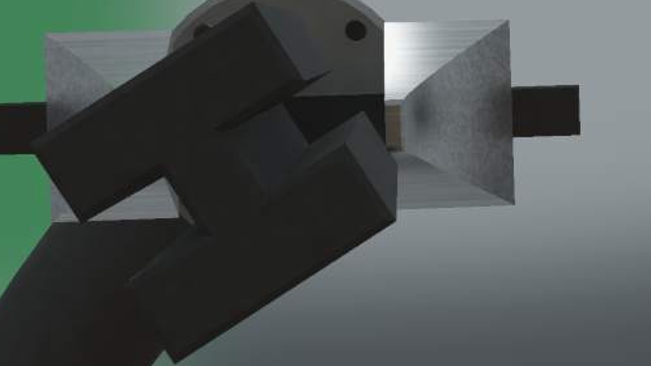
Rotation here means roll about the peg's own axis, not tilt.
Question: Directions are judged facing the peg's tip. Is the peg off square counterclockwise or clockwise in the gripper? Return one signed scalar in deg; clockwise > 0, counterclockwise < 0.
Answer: -31
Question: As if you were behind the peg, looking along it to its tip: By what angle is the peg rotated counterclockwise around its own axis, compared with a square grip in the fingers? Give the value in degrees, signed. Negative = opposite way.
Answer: -31
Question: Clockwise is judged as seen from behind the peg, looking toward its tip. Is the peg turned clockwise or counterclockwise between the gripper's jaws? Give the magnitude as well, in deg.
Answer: 31 degrees clockwise
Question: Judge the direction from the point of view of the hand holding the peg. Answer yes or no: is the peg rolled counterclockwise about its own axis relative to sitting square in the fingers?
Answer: no
